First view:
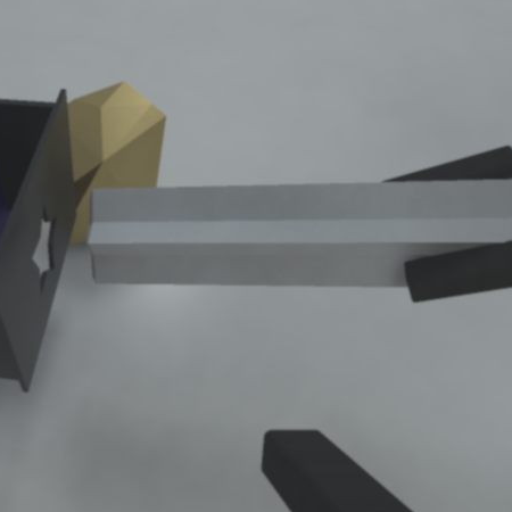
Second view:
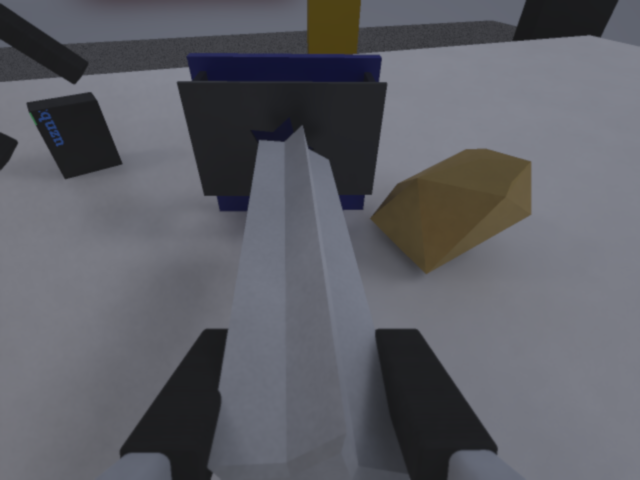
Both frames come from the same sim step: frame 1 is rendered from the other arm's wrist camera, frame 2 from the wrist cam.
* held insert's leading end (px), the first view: (93, 235)
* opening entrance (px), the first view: (46, 249)
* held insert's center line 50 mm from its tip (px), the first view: (256, 234)
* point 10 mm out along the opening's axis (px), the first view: (76, 252)
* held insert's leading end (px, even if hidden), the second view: (291, 159)
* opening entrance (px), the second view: (280, 149)
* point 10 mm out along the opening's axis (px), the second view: (279, 160)
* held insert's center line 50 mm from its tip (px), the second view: (295, 226)
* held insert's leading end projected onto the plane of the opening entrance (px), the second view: (292, 144)
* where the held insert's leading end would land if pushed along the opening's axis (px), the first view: (49, 231)
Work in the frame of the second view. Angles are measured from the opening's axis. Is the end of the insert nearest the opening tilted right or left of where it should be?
left
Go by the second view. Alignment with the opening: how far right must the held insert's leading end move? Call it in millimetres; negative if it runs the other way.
-5.2
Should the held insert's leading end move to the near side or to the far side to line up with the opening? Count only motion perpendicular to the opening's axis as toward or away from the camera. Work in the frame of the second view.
far side
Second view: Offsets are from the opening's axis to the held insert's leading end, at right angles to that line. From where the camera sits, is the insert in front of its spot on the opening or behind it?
in front
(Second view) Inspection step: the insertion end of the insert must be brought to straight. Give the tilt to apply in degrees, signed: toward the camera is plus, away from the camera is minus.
6°
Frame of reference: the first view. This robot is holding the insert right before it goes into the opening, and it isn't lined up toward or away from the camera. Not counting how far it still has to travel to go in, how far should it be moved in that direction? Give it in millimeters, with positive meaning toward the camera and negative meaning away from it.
+2.1 mm
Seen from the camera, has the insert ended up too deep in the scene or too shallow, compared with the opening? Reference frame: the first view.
Too deep
